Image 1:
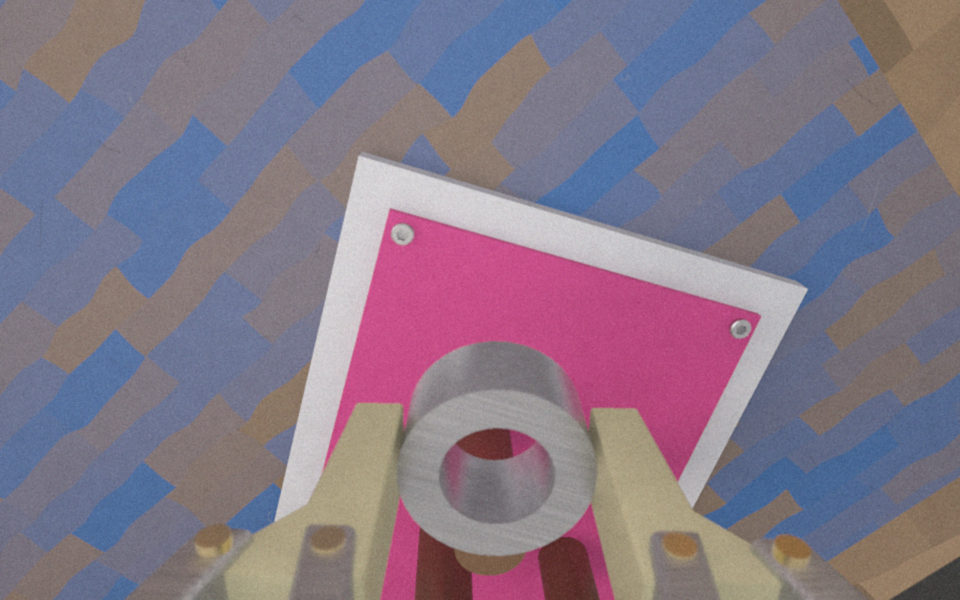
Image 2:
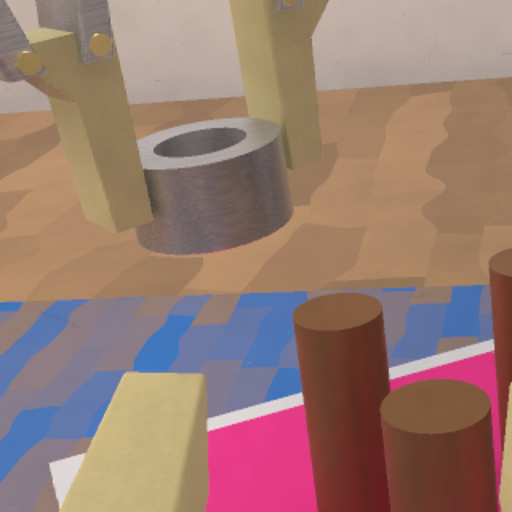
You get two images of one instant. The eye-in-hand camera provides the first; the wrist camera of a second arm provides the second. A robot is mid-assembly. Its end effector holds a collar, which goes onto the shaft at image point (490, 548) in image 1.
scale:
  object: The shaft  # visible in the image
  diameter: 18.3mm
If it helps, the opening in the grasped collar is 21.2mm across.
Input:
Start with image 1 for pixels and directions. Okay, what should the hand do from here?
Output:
Tilt the collar's back end 2.5 degrees right, pivoting on its leading end. Move the collar 4 mm left and 44 mm away from the camera. Then guide it straight on.
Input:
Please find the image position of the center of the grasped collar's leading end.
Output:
(495, 418)
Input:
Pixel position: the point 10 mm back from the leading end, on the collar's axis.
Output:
(496, 446)
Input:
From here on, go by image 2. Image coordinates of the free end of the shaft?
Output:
(337, 310)
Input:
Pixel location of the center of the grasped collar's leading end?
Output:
(215, 223)
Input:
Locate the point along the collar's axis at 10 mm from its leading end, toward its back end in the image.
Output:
(208, 182)
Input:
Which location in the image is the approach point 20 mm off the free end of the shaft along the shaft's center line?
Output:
(326, 218)
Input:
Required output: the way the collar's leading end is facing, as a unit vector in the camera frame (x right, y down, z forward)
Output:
[0.14, 0.93, 0.33]
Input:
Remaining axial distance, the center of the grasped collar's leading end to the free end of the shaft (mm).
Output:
9 mm
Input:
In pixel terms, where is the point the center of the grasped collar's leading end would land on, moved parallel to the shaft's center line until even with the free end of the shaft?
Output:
(221, 261)
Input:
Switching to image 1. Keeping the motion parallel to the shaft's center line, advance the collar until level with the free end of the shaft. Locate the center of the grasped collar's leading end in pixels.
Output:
(492, 395)
